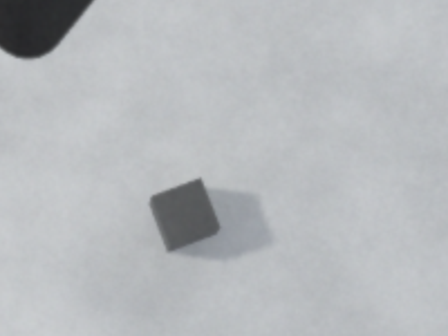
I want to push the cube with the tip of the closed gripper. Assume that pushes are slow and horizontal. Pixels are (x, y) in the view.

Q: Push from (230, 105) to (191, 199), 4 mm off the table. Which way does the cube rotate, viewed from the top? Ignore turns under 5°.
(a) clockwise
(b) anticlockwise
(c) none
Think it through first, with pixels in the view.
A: In the view, it goes mostly down.
The center of mass is at (184, 215).
The push's line passes through the center of mass.
Pushing down, through the center of mass, slides it with almost no turn.
Answer: c
